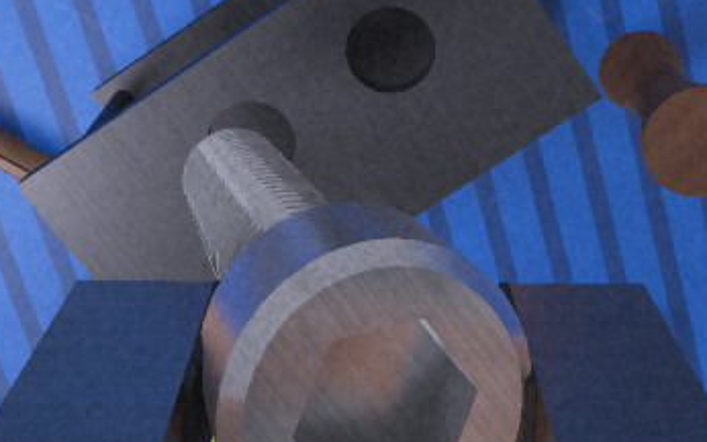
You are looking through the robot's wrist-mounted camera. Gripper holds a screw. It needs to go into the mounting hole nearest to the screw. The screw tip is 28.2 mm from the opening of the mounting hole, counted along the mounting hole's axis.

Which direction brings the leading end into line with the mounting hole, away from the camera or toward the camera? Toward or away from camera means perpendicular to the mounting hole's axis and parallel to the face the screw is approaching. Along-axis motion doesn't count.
away
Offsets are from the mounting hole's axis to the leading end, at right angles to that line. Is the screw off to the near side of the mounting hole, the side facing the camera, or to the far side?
near
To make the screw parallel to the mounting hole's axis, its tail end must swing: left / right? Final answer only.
left
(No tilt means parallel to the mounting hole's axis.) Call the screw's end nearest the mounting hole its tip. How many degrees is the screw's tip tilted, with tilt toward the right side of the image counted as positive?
-11°
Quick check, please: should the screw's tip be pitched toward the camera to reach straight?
Yes
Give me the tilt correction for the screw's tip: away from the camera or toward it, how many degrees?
Toward the camera, 17°
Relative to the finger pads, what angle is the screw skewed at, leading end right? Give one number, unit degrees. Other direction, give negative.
-16
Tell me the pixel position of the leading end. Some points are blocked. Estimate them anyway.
x=231, y=176
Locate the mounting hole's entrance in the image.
x=251, y=143
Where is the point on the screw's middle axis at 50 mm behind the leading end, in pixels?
x=293, y=269
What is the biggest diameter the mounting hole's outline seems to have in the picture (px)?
89 px
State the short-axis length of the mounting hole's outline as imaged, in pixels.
82 px
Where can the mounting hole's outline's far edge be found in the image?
x=238, y=182
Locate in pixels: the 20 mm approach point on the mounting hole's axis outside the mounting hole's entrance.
x=237, y=190
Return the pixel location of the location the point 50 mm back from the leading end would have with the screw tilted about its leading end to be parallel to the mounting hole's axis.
x=167, y=374
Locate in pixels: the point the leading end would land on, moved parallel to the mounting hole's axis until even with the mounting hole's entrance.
x=252, y=111
